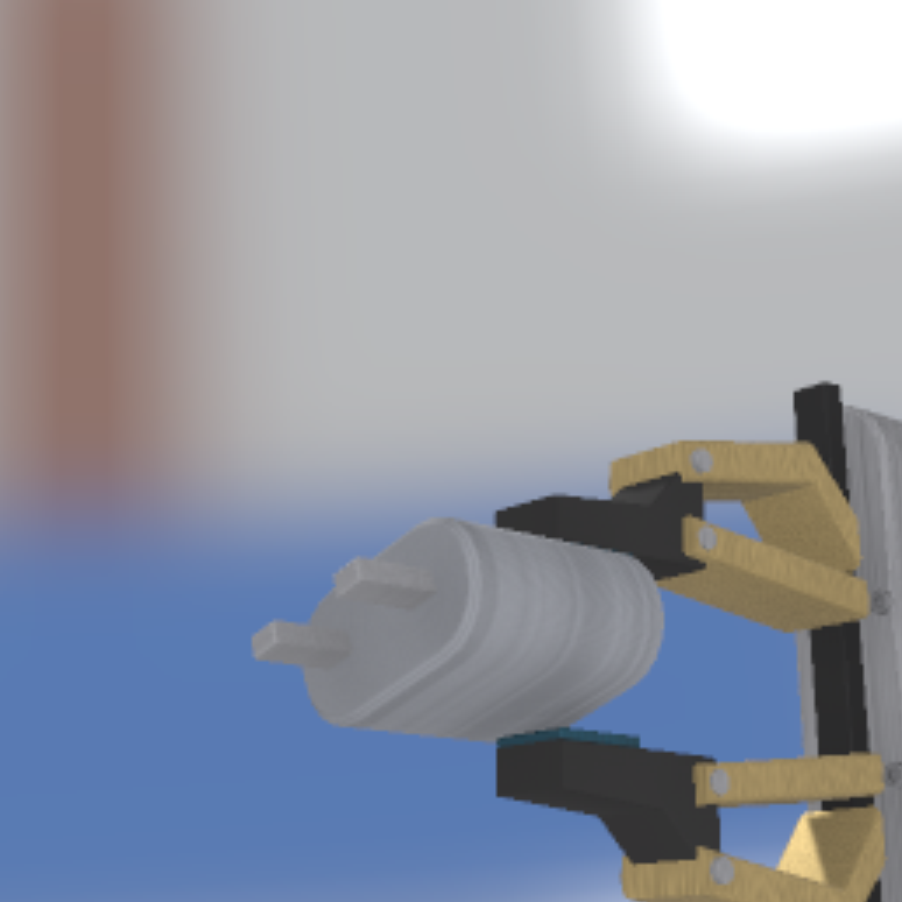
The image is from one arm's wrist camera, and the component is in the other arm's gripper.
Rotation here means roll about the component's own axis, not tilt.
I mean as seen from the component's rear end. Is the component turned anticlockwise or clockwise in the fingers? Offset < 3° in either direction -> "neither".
clockwise

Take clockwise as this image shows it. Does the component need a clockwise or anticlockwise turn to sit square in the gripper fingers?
clockwise
